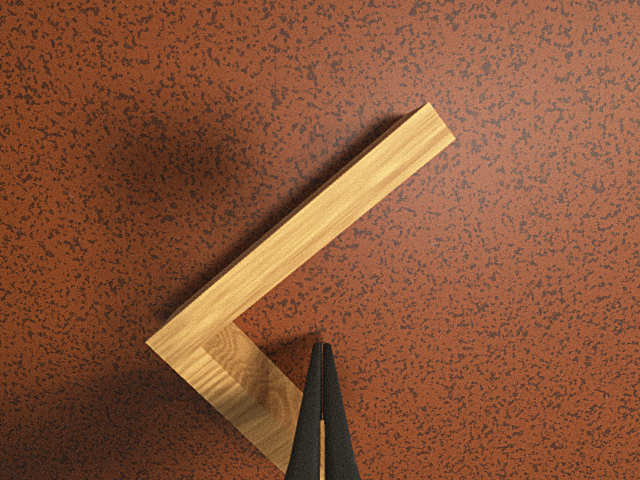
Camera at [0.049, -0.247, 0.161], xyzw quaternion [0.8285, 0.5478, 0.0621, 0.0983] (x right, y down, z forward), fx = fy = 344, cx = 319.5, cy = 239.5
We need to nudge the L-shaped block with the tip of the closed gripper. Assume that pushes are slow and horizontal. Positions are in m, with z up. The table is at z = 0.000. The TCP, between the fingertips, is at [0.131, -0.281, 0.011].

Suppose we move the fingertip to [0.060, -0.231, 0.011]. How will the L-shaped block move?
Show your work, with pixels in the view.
The push goes from [322, 346] to [365, 166].
In the view, it goes mostly up.
The center of mass is at [282, 310]. Projected to the push's height, it's at [284, 305].
The push's line passes right of the center of mass.
Pushing up, right of the center of mass, turns it counterclockwise.
Answer: It slides, and turns counterclockwise by about 10° (seen from above).
